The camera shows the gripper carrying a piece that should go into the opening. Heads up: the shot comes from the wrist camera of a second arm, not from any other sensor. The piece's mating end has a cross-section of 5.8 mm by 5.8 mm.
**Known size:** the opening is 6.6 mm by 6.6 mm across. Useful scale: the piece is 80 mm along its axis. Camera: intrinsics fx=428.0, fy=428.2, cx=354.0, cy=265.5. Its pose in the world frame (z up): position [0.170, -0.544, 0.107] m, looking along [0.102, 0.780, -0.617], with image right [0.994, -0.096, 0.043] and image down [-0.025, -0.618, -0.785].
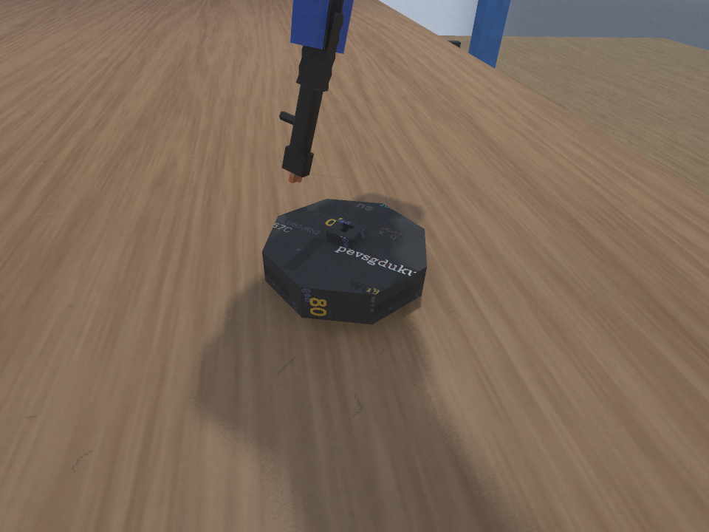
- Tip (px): (293, 181)
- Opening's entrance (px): (345, 227)
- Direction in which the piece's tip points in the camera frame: [-0.25, 0.81, 0.53]
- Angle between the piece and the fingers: 8°
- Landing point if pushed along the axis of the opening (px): (294, 191)
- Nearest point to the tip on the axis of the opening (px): (346, 217)
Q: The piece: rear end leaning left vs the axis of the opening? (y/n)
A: No
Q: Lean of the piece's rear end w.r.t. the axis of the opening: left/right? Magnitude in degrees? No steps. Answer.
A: 13° right
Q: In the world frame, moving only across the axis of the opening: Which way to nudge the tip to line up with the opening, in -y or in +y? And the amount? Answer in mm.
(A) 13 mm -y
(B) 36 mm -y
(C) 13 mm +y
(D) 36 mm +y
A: B
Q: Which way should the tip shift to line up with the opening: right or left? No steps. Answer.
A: Right
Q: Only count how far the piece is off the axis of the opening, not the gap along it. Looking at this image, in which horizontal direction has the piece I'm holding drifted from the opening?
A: To the left.
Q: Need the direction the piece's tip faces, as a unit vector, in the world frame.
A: [-0.22, -0.07, -0.97]
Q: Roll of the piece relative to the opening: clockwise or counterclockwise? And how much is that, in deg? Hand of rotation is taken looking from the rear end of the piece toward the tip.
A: Unclear from this view: somewhere between 21° clockwise and 13° counterclockwise. I'd look again from closer, or from another side.
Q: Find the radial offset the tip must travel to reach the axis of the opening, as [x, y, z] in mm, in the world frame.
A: [24.6, -35.9, 0.0]
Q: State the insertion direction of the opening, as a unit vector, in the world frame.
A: [0.00, 0.00, -1.00]
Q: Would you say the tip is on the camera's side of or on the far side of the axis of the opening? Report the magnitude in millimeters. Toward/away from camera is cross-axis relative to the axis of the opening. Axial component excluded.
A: 35 mm to the far side
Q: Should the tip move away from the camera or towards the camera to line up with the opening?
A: Towards
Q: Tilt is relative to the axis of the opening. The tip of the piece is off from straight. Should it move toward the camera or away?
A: away
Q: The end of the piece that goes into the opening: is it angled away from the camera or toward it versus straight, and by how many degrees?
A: Toward the camera, 4°
